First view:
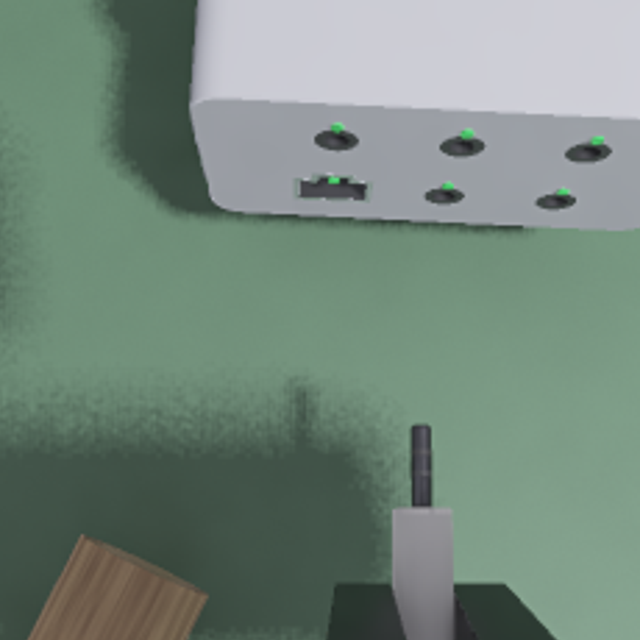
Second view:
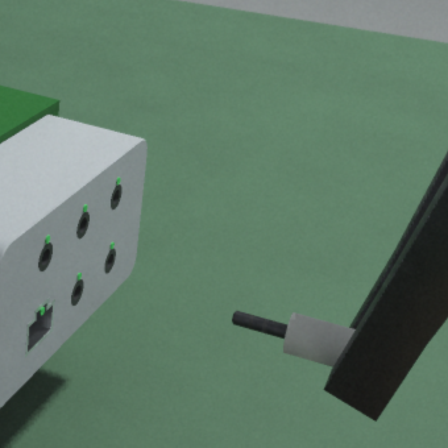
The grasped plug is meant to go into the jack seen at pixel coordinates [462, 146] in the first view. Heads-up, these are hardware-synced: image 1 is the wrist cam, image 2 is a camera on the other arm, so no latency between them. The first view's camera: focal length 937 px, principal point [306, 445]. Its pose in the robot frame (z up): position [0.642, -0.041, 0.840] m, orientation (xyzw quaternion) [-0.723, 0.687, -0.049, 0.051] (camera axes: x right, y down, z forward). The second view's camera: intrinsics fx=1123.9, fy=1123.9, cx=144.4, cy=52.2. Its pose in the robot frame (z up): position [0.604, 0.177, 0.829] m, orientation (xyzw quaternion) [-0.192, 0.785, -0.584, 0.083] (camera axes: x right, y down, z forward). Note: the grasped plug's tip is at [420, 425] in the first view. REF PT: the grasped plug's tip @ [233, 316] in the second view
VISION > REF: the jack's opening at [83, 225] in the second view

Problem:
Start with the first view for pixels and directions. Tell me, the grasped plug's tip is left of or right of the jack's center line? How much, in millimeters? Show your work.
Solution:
Leading end at [420, 425], jack at [462, 146]
Gap along the axis ≈ 44.1 mm
Pushed straight in, it lands at [429, 173]
Its miss has a component of 31.6 px left
Scale that way ≈ 6.05 px/mm
Offset = 31.6 / 6.05 = 5.2 mm
Answer: Left, 5.2 mm
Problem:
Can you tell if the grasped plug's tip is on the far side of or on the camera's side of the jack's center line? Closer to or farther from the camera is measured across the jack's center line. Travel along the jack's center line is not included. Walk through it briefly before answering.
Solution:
The first view: leading end at [420, 425], jack at [462, 146]
The second view: leading end at [233, 316], jack at [83, 225]
Let g be the gap along the axis, d the offset away from the first view's camera, and s the offset to the right in the first view
s ≈ -5.2 mm
In the first view it looks 44.0 mm out along the axis: 0.9 g + 0.44 d + 0.01 s = 44.0
In the second view it looks 11.2 mm across the axis (down is positive): 0.8 d - 0.6 s = 11.2
Solving: g = 44.0 mm, d = 10.1 mm
Answer: Far side
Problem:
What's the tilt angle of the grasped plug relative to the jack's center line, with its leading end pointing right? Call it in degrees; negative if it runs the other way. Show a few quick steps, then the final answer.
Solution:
Leading end at [420, 425]
30 mm back along its center line: [423, 608]
If it were straight, that would be at [414, 608]
The difference has a component of 9.1 px right
At about 6.24 px/mm, that's 9.1 / 6.24 = 1.5 mm
Its tail end leans asin(1.5 / 30) = 3° that way, so its leading end points left
Answer: -3
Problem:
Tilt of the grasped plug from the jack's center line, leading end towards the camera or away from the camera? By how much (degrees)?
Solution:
Towards, 1°
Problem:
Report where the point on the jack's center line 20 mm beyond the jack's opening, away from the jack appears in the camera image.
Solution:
[458, 265]
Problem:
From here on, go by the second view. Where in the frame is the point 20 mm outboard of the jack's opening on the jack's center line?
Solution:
[153, 245]
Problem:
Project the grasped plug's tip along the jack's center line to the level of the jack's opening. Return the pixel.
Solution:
[73, 267]
